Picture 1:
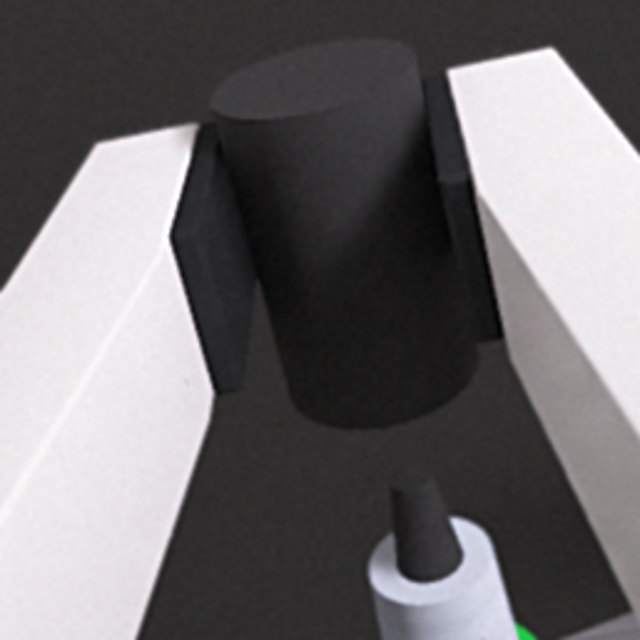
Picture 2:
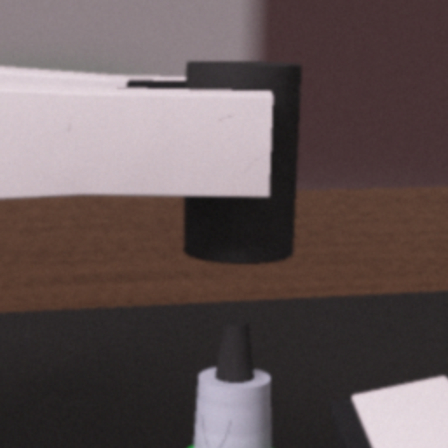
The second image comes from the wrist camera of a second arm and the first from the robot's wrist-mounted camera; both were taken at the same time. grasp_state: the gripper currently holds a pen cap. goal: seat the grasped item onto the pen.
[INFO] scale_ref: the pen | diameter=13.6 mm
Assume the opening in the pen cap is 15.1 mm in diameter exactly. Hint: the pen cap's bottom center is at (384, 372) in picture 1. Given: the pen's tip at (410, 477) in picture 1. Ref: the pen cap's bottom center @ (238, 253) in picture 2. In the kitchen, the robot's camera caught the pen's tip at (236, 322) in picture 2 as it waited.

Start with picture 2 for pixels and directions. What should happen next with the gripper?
It's lined up and straight, so push it straight on.
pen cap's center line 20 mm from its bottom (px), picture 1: (337, 180)
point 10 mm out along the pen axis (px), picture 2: (237, 263)
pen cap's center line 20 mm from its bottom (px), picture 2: (242, 129)
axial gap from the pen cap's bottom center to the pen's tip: 11.8 mm
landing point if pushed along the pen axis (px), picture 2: (236, 322)
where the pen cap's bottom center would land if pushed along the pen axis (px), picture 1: (410, 477)
